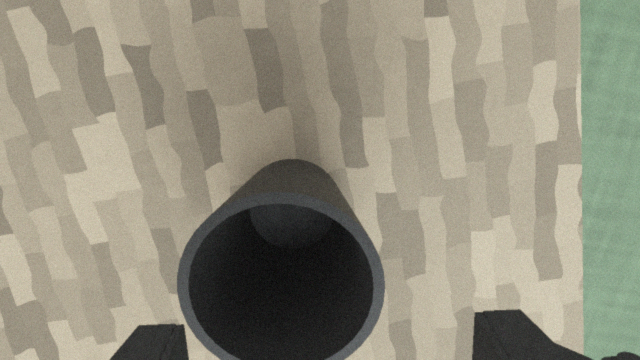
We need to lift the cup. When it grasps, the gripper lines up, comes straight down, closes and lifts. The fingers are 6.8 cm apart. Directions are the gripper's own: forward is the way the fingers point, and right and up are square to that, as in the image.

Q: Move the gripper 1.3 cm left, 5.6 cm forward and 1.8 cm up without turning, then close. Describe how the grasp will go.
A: It's held firmly, and lifts cleanly.
